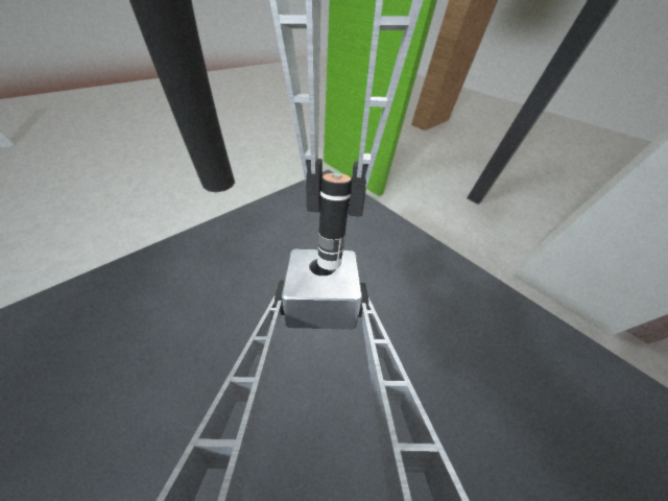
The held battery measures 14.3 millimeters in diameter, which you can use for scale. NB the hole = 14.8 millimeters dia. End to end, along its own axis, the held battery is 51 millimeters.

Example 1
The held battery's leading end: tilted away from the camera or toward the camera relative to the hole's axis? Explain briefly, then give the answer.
If it were straight, the held battery would be seen about 50° from end-on
It's seen about 52° from end-on
Its back end leans 52 - 50 = 2° away from the camera, so its leading end points toward the camera
Final answer: Toward

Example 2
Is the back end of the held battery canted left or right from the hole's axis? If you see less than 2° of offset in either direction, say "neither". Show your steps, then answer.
Leading end at (329,262)
50 mm back along its center line: (336,177)
If it were straight, that would be at (334,179)
The difference has a component of 2.8 px right
At about 2.17 px/mm, that's 2.8 / 2.17 = 1.3 mm
Its back end leans asin(1.3 / 50) = 1° that way, so its leading end points left
Final answer: neither

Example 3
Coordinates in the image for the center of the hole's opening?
(322,266)

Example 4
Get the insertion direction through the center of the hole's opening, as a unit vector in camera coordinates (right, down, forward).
[-0.03, 0.77, 0.63]

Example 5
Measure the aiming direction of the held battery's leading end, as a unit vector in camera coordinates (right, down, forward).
[-0.06, 0.80, 0.59]

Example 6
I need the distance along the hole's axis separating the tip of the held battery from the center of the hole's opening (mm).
1.8 mm

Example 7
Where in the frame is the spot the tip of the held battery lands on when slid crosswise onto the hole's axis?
(322,264)

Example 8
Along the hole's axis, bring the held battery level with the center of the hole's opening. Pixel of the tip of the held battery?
(329,264)
